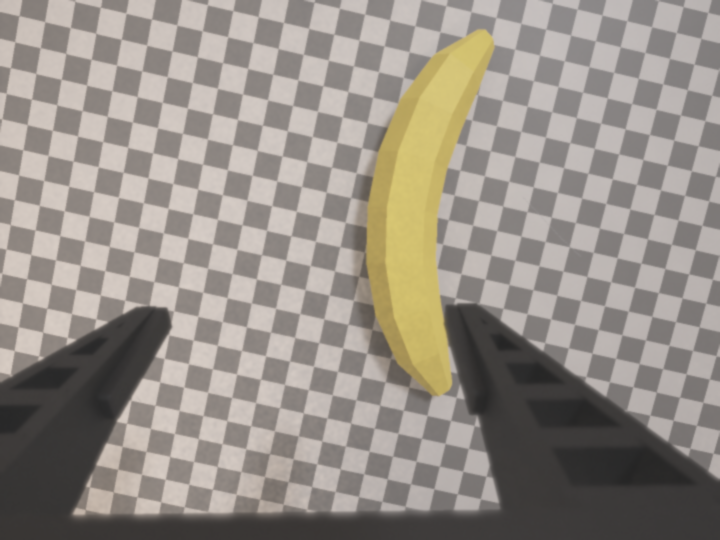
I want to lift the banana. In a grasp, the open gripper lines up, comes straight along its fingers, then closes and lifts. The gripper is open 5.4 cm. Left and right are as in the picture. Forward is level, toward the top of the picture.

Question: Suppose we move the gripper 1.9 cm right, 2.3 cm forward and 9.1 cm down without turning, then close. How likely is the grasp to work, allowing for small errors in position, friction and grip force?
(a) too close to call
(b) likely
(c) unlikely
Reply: a

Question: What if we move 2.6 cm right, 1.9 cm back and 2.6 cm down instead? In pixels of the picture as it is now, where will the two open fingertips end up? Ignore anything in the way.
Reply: [313, 371] and [524, 368]

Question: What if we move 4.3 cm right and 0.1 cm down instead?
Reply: [387, 315] and [657, 313]

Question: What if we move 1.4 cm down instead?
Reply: [196, 305] and [432, 303]
